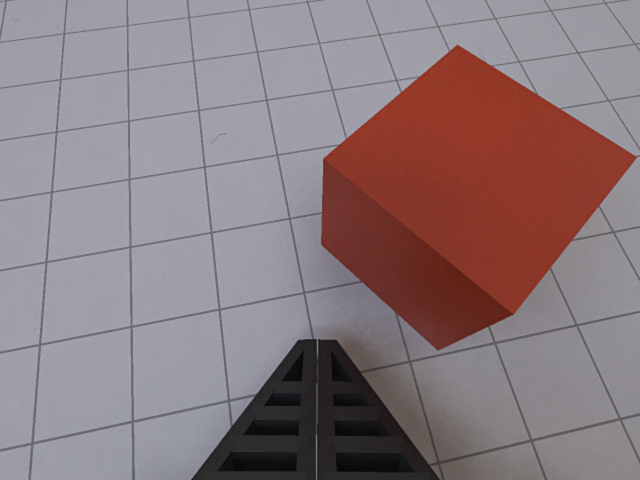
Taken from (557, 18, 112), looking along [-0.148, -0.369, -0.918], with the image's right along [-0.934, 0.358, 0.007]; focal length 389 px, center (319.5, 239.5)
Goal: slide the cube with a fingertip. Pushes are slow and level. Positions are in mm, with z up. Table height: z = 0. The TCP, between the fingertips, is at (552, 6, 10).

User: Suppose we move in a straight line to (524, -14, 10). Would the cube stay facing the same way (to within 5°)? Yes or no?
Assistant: No
